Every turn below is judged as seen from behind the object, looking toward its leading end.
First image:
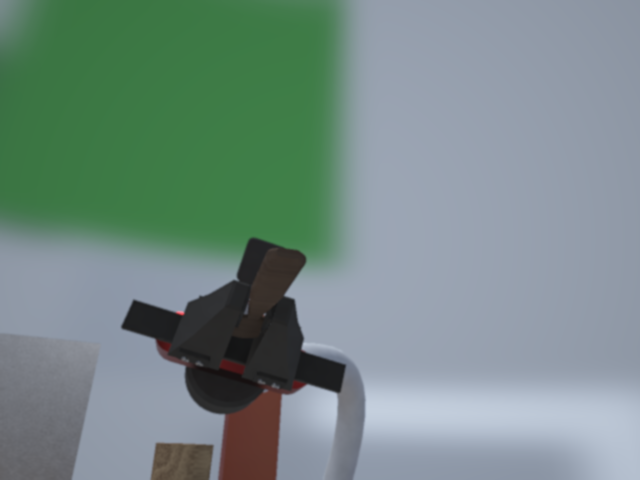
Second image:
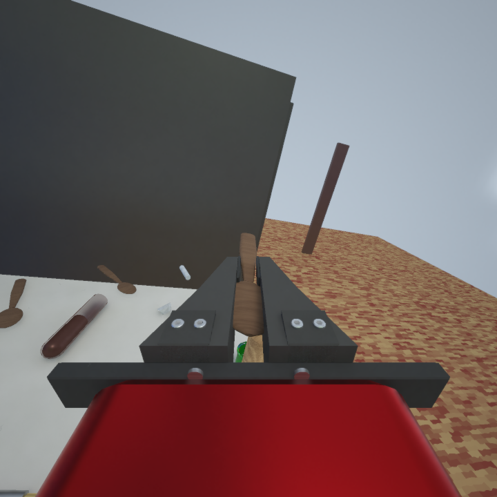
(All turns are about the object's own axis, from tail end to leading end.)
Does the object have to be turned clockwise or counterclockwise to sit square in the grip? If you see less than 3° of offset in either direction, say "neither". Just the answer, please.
counterclockwise

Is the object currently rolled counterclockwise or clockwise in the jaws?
clockwise

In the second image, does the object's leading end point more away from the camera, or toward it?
away
